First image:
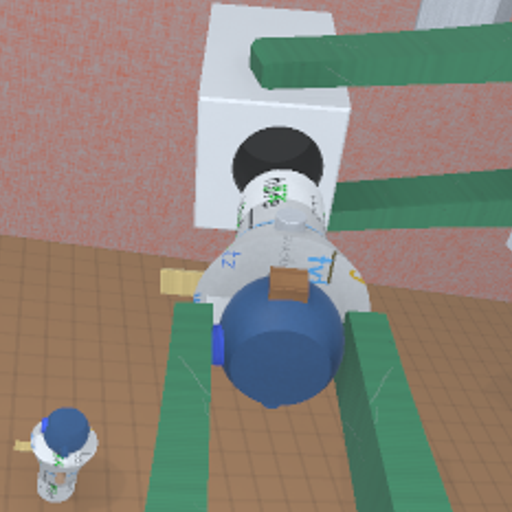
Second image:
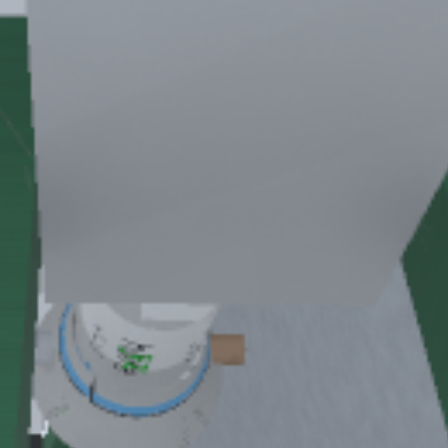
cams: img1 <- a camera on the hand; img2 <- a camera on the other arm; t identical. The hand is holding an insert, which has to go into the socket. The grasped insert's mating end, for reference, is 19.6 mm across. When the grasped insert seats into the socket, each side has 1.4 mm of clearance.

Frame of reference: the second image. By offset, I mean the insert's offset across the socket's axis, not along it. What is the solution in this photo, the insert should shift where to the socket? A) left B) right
B
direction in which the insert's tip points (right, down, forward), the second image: [0.12, -0.57, -0.82]
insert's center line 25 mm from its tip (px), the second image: (137, 331)
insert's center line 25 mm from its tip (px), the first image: (280, 267)
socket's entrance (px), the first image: (277, 169)
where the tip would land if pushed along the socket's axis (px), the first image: (279, 159)
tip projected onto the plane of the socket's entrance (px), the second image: (170, 186)
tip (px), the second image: (159, 265)
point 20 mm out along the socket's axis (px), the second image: (179, 259)

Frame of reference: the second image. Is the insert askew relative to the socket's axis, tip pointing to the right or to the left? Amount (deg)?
right, 5°

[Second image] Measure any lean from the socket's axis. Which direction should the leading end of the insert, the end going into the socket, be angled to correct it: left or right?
left
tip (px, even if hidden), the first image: (281, 207)
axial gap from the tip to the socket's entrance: 21.7 mm
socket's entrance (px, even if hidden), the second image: (192, 185)
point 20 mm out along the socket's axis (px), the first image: (279, 213)

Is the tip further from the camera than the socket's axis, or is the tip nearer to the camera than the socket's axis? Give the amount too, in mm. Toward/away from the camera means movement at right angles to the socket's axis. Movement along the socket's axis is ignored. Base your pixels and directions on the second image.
nearer, 0.5 mm
